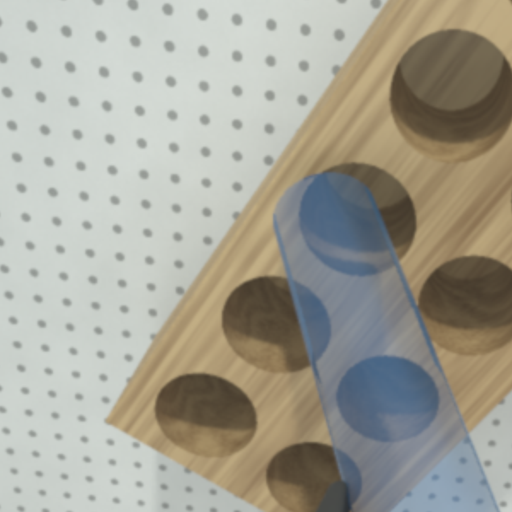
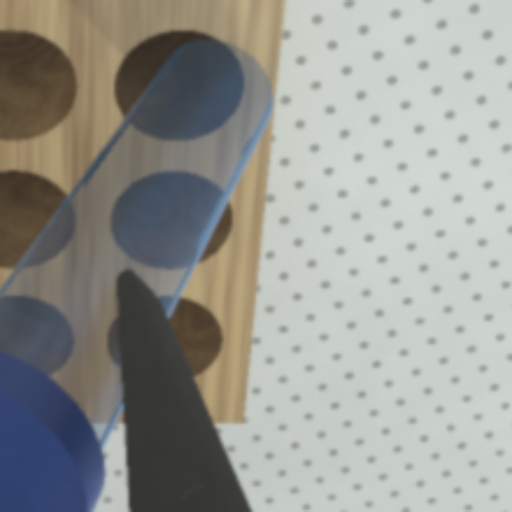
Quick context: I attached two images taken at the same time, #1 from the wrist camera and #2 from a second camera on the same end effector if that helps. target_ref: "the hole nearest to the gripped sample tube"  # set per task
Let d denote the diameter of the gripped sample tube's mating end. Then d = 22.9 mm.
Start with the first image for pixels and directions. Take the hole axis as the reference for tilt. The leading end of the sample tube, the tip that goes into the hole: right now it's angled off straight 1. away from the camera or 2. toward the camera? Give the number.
2

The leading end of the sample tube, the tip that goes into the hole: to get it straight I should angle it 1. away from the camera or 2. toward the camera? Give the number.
1

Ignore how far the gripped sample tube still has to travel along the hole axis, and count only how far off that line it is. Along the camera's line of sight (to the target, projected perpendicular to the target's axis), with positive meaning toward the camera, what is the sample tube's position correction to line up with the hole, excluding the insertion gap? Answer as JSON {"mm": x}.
{"mm": -0.6}

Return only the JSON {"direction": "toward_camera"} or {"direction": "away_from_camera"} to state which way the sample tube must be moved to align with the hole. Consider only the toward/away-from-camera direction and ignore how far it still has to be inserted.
{"direction": "away_from_camera"}

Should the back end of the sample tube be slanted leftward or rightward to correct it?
It should be slanted leftward.

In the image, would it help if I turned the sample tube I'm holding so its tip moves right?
Yes

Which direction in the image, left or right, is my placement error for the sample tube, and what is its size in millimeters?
Left, 7.3 mm

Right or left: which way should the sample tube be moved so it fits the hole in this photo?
right

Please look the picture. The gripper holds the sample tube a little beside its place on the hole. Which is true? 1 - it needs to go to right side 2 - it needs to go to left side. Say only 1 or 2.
1
